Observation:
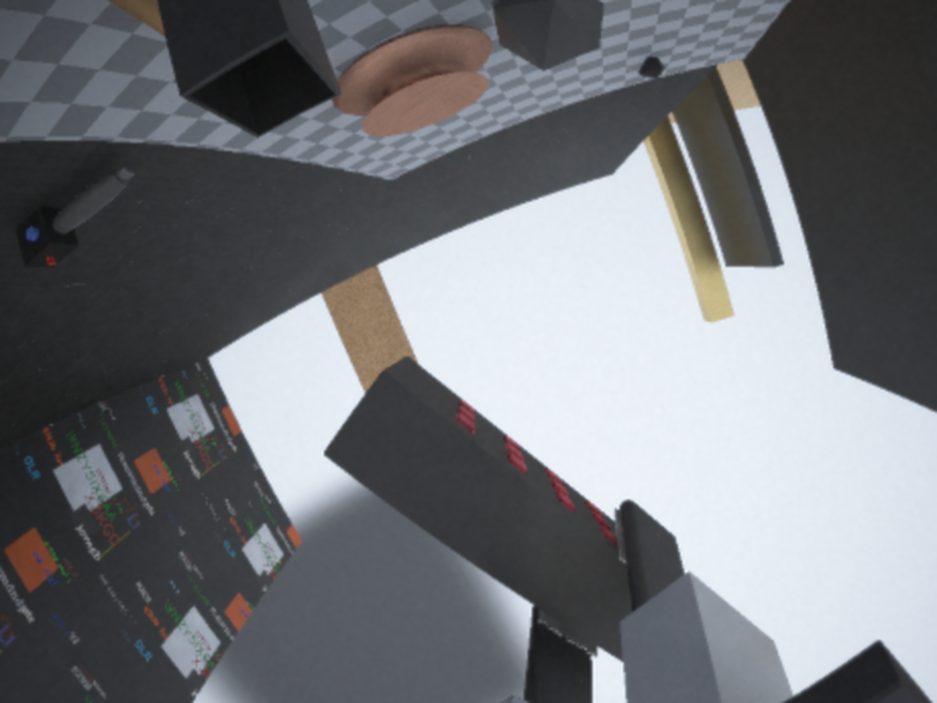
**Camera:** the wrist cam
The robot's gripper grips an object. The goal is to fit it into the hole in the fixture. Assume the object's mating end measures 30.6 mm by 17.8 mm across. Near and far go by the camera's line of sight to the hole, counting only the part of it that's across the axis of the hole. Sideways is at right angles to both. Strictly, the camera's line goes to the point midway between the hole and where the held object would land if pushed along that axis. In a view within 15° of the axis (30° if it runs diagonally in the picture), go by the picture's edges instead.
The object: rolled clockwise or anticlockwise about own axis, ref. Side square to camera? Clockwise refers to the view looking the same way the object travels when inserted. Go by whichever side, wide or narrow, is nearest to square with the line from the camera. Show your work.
Across its tip, its midline runs from [344, 431] to [395, 362]
Square to the camera, that would run from [342, 433] to [396, 362]
So it's rolled about 14° anticlockwise
Answer: anticlockwise
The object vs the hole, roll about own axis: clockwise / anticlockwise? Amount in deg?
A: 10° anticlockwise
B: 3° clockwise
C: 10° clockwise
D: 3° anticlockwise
B
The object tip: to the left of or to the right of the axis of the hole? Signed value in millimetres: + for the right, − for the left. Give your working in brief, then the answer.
Tip at [368, 397], hole at [270, 93]
Gap along the axis ≈ 66.8 mm
Pushed straight in, it lands at [250, 99]
Its miss has a component of 20.3 px to the left
Scale that way ≈ 5.12 px/mm
Offset = 20.3 / 5.12 = 4.0 mm
Answer: -4.0
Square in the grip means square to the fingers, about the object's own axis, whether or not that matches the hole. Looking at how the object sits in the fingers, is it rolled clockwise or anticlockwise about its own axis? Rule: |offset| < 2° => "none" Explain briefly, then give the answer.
Across its tip, its midline runs from [344, 431] to [395, 362]
Square in the fingers, that would run from [347, 427] to [392, 365]
So it's rolled about 16° clockwise
Answer: clockwise
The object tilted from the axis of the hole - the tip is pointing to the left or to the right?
left
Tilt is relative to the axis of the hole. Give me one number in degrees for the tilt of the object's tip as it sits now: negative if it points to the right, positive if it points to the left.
+27°
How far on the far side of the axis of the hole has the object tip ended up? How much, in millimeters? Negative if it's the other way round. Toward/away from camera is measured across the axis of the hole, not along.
-0.7
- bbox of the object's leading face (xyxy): [323, 356, 405, 451]
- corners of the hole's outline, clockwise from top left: [189, 96], [285, 38], [336, 95], [259, 135]
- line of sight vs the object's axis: 87°
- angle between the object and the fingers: 90°
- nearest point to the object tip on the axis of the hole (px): [387, 388]
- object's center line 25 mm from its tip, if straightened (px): [422, 508]
